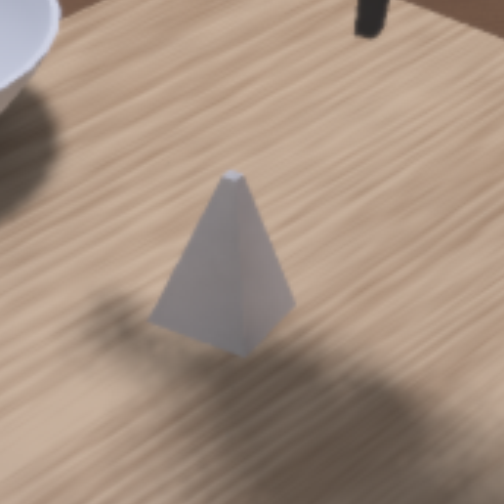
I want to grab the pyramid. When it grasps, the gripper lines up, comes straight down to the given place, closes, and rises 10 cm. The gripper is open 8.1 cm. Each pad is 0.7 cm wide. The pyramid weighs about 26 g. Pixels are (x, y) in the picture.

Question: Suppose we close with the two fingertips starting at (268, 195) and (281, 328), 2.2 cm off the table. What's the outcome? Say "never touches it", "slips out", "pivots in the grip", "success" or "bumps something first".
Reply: slips out
